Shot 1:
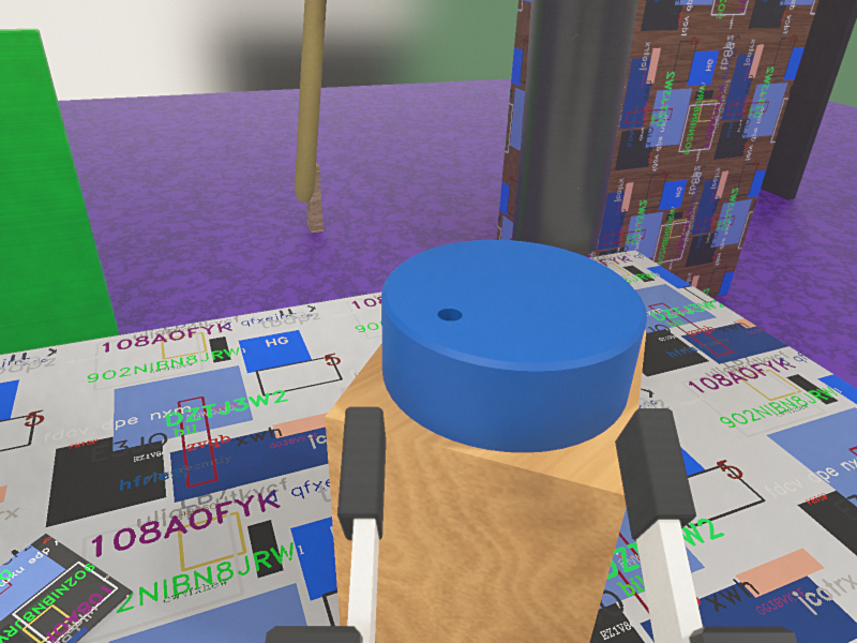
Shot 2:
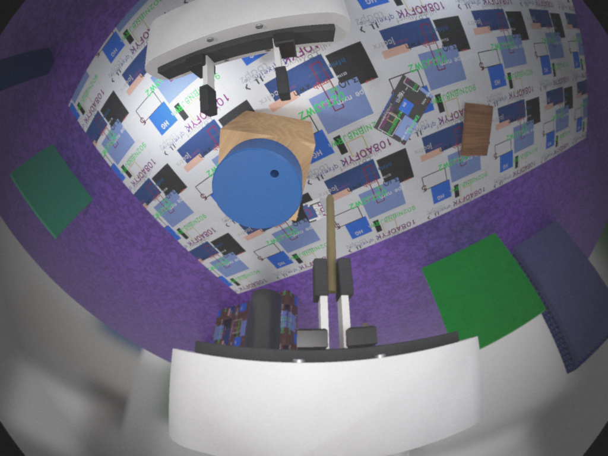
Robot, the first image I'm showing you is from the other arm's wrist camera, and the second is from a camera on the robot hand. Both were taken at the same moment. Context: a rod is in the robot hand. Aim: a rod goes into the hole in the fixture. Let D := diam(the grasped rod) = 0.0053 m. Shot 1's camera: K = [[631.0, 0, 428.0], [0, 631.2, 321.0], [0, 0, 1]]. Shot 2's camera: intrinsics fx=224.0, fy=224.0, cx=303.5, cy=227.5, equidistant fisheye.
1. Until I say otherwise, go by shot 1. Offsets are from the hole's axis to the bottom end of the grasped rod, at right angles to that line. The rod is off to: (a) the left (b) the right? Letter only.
a

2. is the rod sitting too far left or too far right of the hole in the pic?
too far left

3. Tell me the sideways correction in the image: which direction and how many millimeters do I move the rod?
Right, 39.6 mm

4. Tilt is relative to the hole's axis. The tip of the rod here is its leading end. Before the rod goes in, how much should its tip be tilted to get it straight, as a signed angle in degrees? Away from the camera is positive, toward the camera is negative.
+14°

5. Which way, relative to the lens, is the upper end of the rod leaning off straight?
Away from the lens

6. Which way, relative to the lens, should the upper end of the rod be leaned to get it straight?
Toward the lens

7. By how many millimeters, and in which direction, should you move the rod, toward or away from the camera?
11.3 mm toward the camera

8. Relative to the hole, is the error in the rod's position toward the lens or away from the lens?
Away from the lens

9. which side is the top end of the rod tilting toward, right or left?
right
